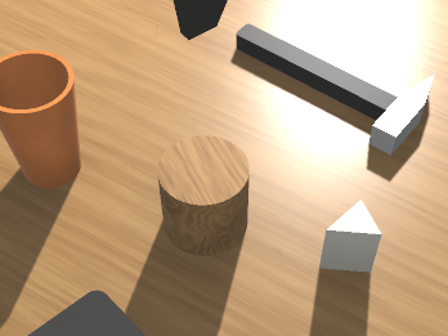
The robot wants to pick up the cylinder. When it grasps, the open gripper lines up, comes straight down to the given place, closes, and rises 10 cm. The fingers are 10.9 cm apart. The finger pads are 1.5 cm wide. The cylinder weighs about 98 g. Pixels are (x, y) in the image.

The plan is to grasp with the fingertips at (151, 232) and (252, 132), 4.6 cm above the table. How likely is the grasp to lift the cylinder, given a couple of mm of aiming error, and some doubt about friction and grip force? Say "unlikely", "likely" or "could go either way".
likely
